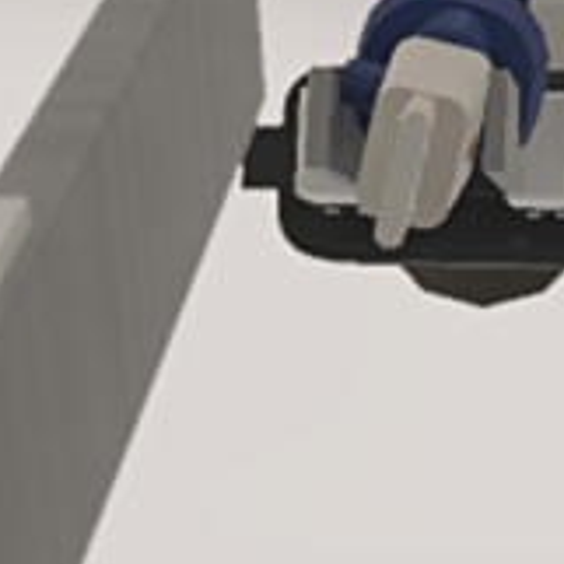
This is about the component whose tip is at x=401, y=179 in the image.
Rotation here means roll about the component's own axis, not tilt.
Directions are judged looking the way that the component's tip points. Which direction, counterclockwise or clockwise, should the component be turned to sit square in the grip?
Clockwise
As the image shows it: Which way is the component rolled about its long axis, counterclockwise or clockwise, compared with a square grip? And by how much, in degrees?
13 degrees clockwise
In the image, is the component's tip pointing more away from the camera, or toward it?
Toward
